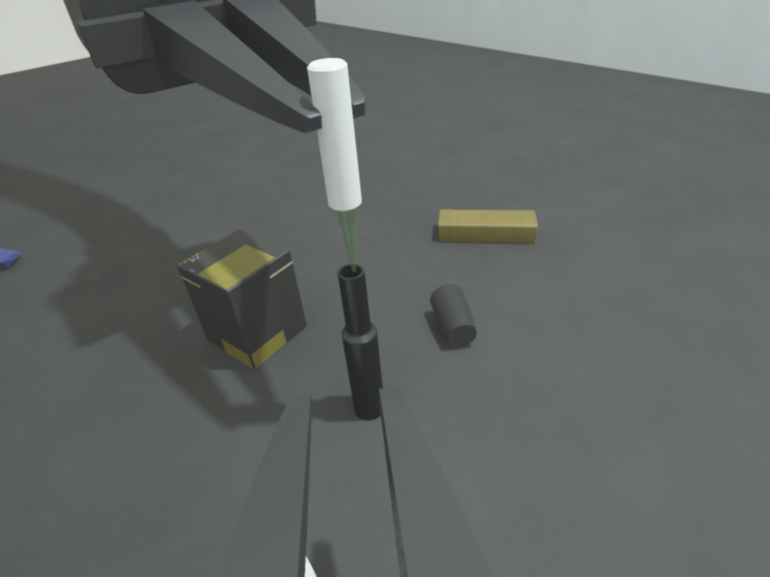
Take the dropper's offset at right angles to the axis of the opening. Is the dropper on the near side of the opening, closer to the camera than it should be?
Yes
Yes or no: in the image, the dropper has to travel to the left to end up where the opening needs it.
Yes
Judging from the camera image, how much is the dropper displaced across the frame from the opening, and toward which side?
1 mm toward the right
